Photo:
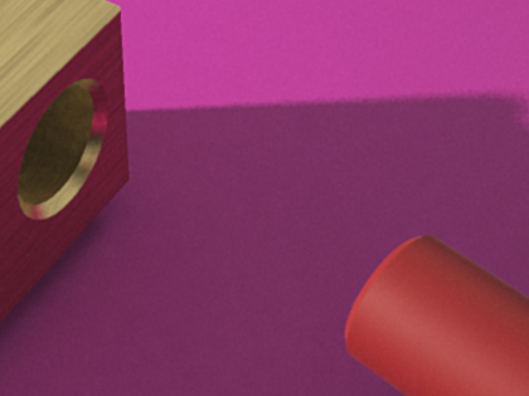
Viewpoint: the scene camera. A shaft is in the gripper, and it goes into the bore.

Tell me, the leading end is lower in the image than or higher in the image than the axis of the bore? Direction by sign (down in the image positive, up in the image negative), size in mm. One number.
-1.2
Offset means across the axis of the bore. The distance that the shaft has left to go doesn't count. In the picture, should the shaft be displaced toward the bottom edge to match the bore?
Yes
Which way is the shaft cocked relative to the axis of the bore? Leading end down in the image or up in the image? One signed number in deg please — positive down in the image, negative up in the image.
-9
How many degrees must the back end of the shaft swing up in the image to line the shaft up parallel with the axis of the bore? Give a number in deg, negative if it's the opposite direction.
9
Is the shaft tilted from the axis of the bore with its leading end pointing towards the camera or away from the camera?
away
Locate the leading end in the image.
(385, 291)
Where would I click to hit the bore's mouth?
(64, 149)
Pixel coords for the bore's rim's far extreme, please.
(90, 161)
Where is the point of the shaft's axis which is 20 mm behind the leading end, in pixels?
(501, 370)
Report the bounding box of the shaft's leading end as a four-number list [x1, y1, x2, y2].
[345, 237, 425, 343]
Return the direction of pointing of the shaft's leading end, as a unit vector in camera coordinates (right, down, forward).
[-0.70, -0.50, 0.51]
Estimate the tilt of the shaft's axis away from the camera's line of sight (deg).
72°
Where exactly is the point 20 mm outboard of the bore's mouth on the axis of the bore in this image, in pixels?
(166, 197)
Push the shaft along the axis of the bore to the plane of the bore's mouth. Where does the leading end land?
(67, 143)
